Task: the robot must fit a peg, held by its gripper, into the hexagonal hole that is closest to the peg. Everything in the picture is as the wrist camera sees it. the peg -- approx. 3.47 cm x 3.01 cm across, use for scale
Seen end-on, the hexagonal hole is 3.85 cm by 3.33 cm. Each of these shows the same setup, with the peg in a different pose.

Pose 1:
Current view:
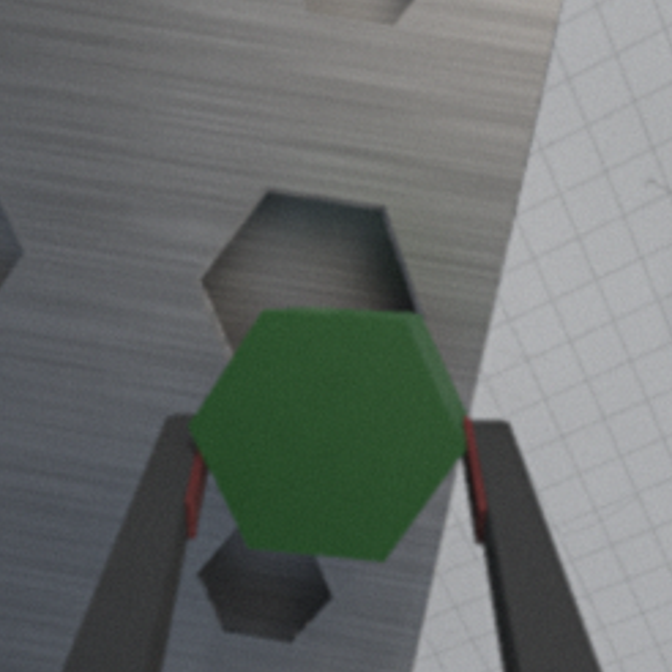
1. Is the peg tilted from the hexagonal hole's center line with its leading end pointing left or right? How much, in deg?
3 deg right

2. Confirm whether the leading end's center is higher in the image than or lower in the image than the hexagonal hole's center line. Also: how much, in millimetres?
13.4 mm lower

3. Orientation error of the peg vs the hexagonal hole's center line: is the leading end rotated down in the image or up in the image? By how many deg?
12 deg down

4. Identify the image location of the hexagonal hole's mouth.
[308, 300]

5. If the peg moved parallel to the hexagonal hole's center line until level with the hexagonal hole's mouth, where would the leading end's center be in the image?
[363, 376]

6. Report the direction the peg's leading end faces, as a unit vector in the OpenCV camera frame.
[0.16, -0.18, 0.97]

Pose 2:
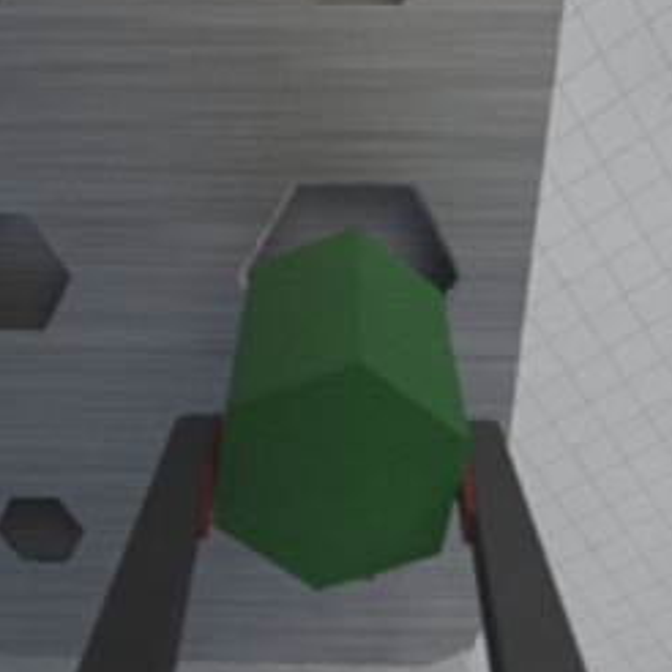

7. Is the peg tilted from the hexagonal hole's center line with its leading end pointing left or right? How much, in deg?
0 deg

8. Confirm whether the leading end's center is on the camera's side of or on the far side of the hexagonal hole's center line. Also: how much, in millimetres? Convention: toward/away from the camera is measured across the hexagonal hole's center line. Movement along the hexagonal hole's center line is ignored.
1.5 mm to the camera's side

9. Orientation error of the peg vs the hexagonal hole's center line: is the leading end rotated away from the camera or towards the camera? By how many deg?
0 deg

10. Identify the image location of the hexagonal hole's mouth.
[351, 279]

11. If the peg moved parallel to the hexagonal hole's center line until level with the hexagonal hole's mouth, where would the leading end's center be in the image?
[338, 271]

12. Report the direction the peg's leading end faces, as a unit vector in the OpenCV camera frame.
[0.04, -0.56, 0.82]

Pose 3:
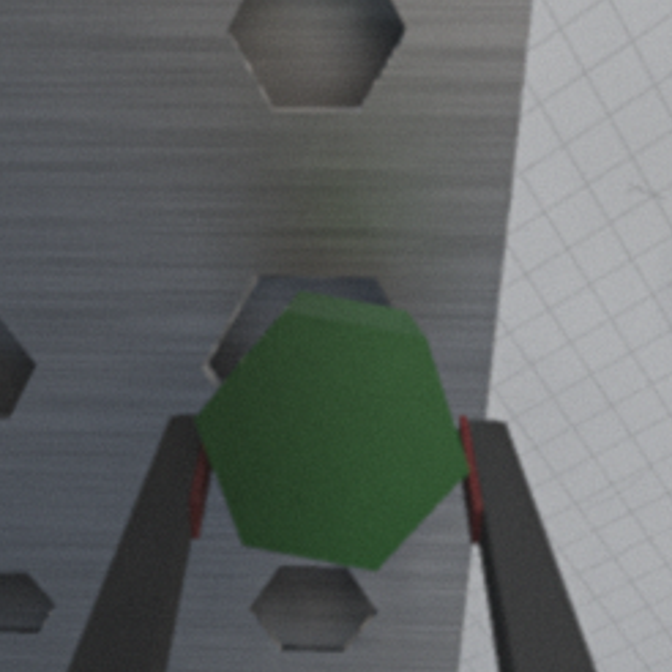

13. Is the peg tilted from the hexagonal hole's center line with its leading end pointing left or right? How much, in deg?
1 deg right

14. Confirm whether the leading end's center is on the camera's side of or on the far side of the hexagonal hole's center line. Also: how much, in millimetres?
4.7 mm to the camera's side

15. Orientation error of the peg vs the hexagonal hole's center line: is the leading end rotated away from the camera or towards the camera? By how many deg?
21 deg away

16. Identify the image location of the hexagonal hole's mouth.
[314, 368]

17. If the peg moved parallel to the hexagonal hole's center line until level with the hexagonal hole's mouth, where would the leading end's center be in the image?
[336, 345]

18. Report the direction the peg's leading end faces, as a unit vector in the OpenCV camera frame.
[0.05, -0.24, 0.97]
